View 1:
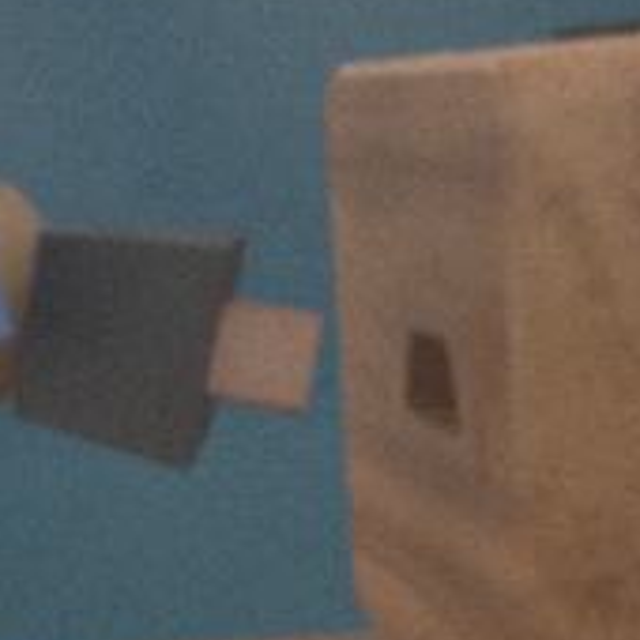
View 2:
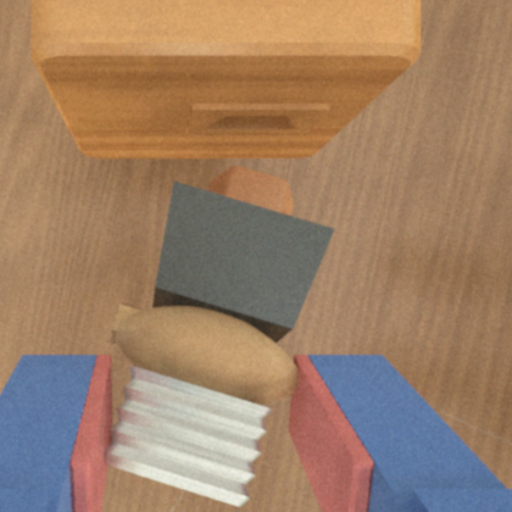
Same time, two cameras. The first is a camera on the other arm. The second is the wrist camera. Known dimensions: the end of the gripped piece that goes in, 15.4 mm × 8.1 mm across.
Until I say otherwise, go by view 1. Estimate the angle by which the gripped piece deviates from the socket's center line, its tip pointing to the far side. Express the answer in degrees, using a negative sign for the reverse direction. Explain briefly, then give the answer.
If it were straight, the gripped piece would be seen about 75° from end-on
It's seen about 90° from end-on
Its tail end leans 90 - 75 = 15° to the far side, so its tip points to the near side
So: -15

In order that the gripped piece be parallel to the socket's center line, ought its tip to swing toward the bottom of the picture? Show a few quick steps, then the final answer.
Tip at [313, 362]
20 mm back along its center line: [105, 324]
If it were straight, that would be at [104, 388]
The difference has a component of 64.9 px toward the top of the picture
At about 10.77 px/mm, that's 64.9 / 10.77 = 6.0 mm
Its tail end leans asin(6.0 / 20) = 17° that way, so its tip points toward the bottom of the picture
So: no

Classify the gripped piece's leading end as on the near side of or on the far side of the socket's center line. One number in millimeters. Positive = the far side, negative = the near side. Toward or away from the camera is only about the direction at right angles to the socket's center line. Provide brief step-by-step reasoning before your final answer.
View 1: tip at [313, 362], socket at [429, 379]
View 2: tip at [256, 182], socket at [253, 122]
Let g be the gap along the axis, d the offset away from view 1's camera, and s the offset downward in view 1
s ≈ -2.9 mm
In view 1 it looks 10.5 mm out along the axis: 0.95 g + 0.31 d = 10.5
In view 2 it looks 0.5 mm across the axis (right is positive): -1.0 d + 0.02 s = 0.5
Solving: g = 11.2 mm, d = -0.6 mm
So: -0.6

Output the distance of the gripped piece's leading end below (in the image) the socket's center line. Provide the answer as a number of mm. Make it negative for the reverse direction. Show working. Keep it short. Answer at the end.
Tip at [313, 362], socket at [429, 379]
Gap along the axis ≈ 11.2 mm
Pushed straight in, it lands at [428, 348]
Its miss has a component of 30.4 px toward the top of the picture
Scale that way ≈ 10.59 px/mm
Offset = 30.4 / 10.59 = 2.9 mm
So: -2.9

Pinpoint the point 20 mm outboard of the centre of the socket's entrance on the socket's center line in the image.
[225, 405]

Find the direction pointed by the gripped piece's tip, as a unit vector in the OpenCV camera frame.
[0.98, 0.19, -0.09]

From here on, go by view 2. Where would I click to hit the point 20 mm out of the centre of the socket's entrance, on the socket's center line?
[253, 234]

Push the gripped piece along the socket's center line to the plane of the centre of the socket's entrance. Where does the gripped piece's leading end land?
[256, 118]

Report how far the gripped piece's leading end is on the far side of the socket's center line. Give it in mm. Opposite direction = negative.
-2.9

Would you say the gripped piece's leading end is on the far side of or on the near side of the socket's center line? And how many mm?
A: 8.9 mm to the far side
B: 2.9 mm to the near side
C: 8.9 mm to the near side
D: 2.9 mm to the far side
B
